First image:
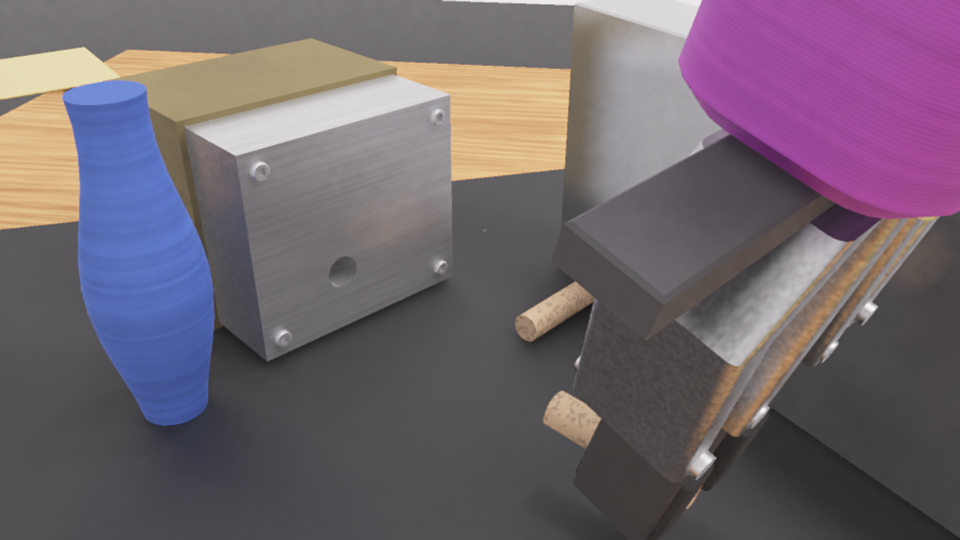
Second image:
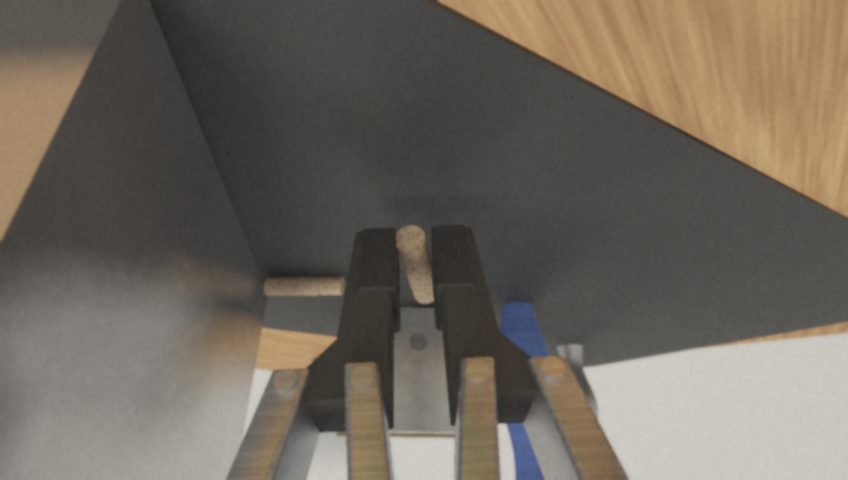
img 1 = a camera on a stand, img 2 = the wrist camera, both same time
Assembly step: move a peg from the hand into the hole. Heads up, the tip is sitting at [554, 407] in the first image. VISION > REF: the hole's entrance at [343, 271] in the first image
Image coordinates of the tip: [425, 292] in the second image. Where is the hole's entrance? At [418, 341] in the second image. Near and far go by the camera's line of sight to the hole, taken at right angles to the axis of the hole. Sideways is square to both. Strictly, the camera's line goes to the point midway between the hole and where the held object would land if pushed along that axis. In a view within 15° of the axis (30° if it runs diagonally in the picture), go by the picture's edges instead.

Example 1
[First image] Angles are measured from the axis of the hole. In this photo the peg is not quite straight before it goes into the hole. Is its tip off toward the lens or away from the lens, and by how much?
Toward the lens, 9.6°
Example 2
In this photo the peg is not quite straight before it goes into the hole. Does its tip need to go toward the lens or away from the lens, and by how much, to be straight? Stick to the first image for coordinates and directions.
Away from the lens, 9.6°
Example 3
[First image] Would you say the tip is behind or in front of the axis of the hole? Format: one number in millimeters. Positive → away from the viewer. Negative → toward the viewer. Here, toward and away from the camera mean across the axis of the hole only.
-3
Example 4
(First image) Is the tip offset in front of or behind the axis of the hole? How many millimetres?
In front, 3 mm
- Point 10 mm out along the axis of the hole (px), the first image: [363, 284]
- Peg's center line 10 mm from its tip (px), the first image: [592, 430]
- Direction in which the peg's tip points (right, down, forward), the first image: [-0.78, -0.40, 0.49]
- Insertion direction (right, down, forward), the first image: [-0.69, -0.37, 0.63]
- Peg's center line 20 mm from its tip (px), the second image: [417, 264]
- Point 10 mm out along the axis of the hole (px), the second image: [418, 337]
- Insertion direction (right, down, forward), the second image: [0.00, 0.43, 0.90]
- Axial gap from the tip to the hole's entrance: 84 mm
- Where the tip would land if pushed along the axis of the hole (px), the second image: [423, 345]
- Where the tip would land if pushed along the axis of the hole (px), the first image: [334, 269]
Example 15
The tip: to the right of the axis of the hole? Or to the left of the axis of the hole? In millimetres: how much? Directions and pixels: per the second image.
Right, 3 mm
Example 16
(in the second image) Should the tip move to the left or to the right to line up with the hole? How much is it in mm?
Left, 3 mm
